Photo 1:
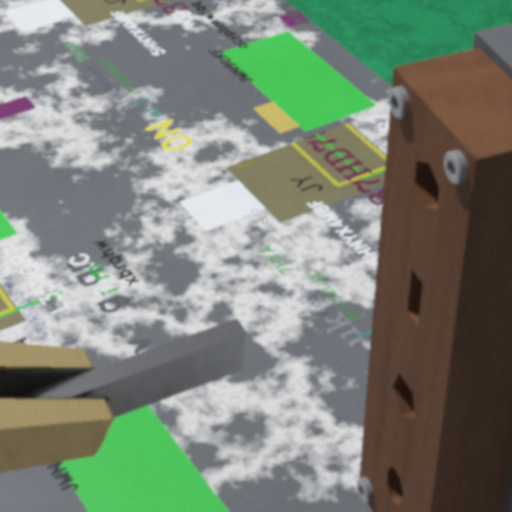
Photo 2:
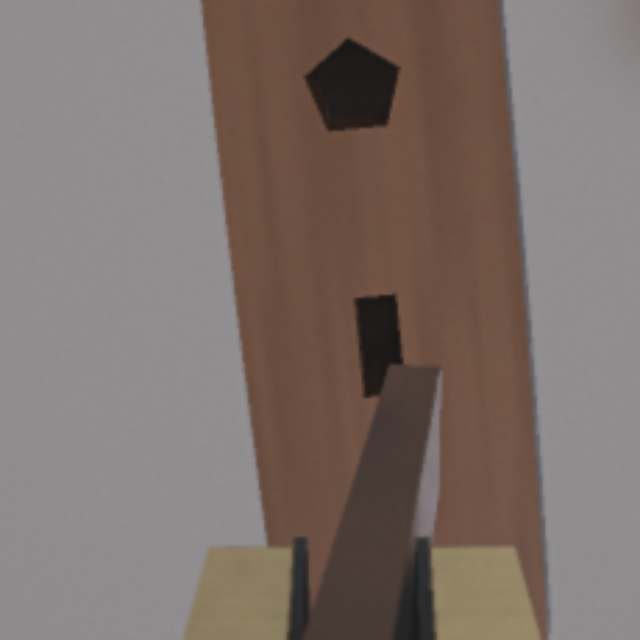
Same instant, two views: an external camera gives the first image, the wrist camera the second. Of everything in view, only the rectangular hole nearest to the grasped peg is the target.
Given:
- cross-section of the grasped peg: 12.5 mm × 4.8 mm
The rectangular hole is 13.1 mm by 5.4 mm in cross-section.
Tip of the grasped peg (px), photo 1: x=241, y=343
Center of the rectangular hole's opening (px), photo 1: x=414, y=297
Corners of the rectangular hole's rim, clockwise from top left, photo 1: x=411, y=268, x=422, y=283, x=418, y=325, x=407, y=311
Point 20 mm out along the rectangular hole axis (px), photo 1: x=336, y=319
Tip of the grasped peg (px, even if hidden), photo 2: x=414, y=427
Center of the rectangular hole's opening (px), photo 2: x=380, y=346
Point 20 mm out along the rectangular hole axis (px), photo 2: x=380, y=392
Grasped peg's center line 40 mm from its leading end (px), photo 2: x=373, y=619
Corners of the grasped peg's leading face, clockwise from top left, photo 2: x=395, y=368, x=436, y=369, x=434, y=484, x=394, y=483
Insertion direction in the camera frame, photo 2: [0.01, -0.14, 0.99]
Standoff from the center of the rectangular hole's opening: 41.6 mm
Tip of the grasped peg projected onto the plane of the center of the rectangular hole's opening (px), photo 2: x=405, y=322
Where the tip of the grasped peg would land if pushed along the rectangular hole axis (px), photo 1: x=406, y=296
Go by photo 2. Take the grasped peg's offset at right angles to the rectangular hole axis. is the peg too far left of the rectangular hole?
no
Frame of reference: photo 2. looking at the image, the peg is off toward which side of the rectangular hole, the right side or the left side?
the right side
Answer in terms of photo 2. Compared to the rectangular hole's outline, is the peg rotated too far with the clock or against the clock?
with
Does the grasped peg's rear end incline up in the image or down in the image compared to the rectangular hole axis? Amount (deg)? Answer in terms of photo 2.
0°
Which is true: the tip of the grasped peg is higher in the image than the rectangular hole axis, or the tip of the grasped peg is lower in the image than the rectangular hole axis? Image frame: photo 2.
Higher
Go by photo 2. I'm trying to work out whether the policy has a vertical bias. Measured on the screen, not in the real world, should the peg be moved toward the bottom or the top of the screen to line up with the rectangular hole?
Bottom
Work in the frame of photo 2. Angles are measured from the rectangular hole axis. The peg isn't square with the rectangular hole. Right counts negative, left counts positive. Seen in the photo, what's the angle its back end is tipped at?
5°
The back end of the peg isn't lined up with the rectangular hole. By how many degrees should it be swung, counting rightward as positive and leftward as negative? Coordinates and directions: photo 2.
+5°
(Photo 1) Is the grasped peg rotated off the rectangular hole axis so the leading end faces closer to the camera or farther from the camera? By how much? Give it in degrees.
Farther, 4°
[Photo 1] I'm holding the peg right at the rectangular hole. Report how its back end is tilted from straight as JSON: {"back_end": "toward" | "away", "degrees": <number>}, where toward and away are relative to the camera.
{"back_end": "toward", "degrees": 4}
